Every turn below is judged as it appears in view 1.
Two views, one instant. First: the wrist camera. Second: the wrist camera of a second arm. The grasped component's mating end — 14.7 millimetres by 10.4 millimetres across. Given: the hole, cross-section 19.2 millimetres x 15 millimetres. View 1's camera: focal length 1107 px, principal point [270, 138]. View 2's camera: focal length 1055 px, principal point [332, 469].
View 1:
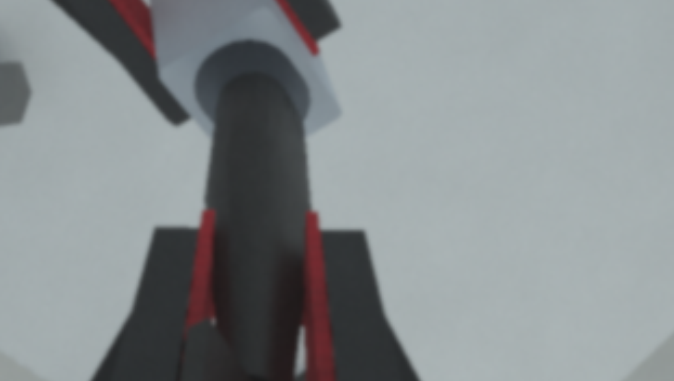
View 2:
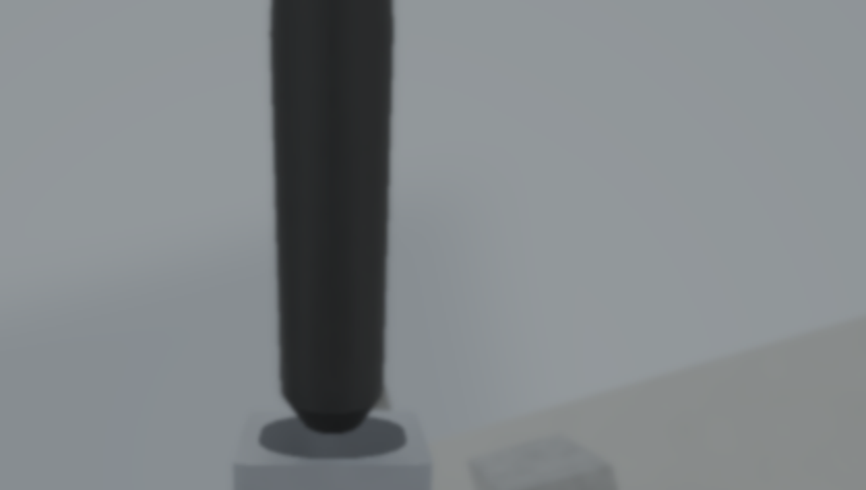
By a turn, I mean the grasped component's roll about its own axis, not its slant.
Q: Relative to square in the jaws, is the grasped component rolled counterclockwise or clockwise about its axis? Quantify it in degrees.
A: 31° counterclockwise

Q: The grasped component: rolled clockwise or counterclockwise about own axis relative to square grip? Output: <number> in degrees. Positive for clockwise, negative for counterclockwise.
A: -31
